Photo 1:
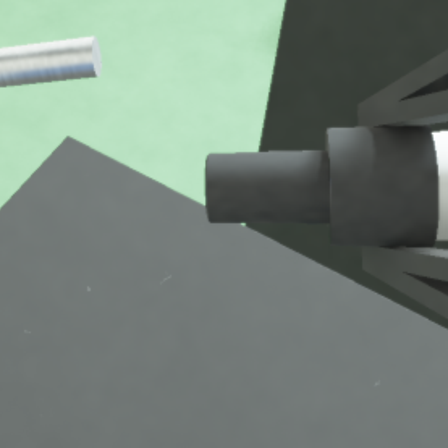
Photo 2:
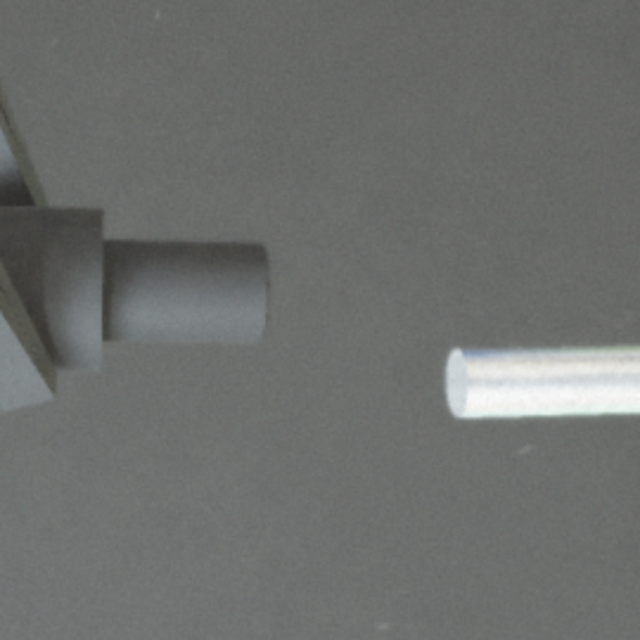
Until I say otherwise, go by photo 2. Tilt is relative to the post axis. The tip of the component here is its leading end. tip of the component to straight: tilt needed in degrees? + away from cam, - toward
+2°

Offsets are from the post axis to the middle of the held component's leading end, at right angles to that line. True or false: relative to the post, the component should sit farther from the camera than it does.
False

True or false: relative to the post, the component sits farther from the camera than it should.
True

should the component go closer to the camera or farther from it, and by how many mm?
closer to the camera, 19 mm

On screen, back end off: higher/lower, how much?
Higher, 2°

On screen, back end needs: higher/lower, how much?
Lower, 2°

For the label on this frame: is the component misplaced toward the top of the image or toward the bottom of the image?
Top

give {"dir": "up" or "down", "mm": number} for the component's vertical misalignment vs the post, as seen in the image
{"dir": "up", "mm": 9}
